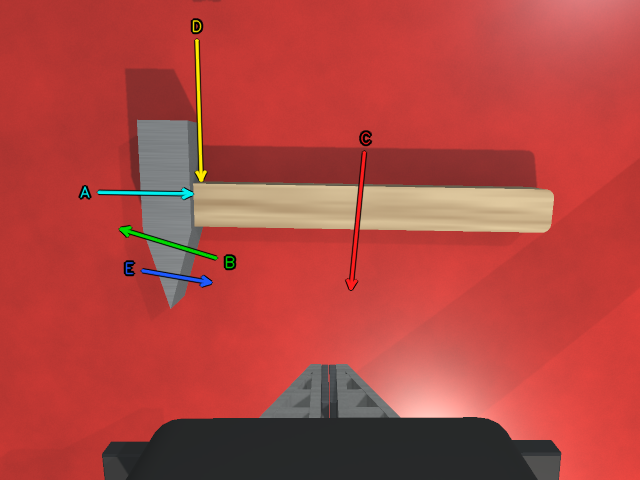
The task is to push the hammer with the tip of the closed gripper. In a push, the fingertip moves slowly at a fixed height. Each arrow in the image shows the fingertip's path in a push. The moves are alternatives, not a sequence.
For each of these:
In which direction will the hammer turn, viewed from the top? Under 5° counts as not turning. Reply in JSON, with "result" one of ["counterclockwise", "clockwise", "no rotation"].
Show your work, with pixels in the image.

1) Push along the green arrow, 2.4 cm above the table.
Center of mass: (195, 198)
Path: (215, 258) to (121, 229)
Looking along the push, its line passes 3.0 cm left of the center of mass.
Pushing on the left turns it clockwise.
Answer: {"result": "clockwise"}

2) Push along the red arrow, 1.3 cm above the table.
Center of mass: (195, 198)
Path: (364, 152) to (350, 288)
Looking along the push, its line passes 10.0 cm left of the center of mass.
Pushing on the left turns it clockwise.
Answer: {"result": "clockwise"}
